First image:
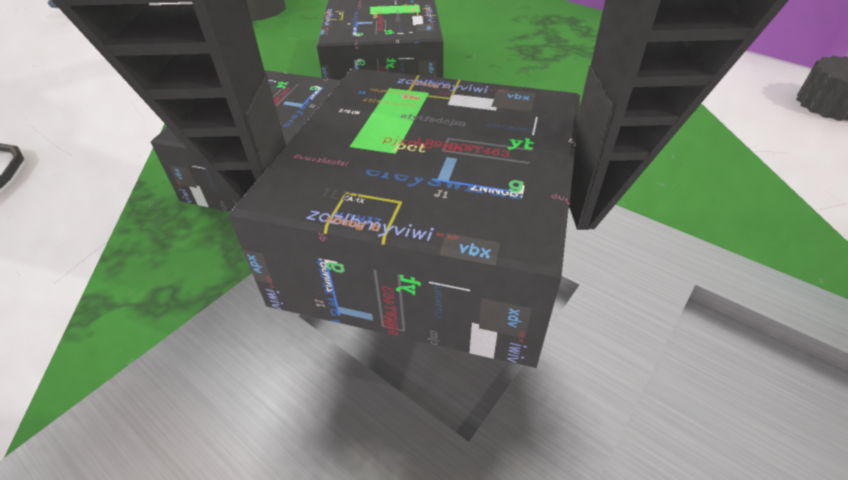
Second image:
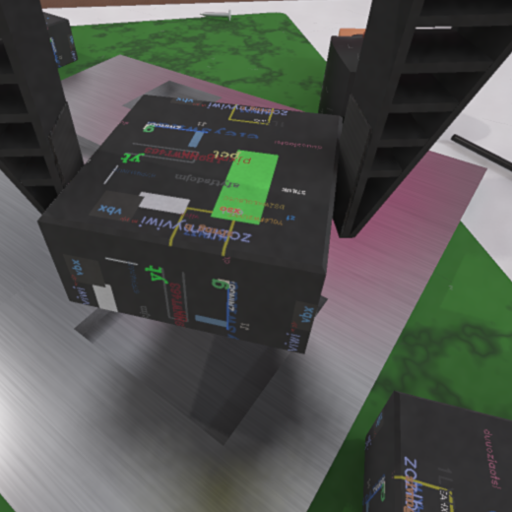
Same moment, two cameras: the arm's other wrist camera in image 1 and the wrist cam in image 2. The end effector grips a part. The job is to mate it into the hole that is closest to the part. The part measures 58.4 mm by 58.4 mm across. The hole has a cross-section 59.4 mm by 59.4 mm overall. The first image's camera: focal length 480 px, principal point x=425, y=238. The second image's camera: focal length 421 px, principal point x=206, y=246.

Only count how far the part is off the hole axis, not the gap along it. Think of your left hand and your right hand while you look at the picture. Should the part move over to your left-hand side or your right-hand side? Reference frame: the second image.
It should move over to the left-hand side.

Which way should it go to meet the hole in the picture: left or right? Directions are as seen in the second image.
Left

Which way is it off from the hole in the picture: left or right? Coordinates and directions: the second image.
Right

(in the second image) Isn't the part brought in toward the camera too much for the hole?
No

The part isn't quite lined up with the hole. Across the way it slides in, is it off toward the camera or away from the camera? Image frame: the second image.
away

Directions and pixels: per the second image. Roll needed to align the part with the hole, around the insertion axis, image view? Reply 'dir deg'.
cw 22.3

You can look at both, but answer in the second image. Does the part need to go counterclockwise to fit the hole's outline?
No

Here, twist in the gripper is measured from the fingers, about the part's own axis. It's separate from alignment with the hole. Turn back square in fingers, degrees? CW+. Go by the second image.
-16.4°

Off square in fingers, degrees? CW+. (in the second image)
+16.4°
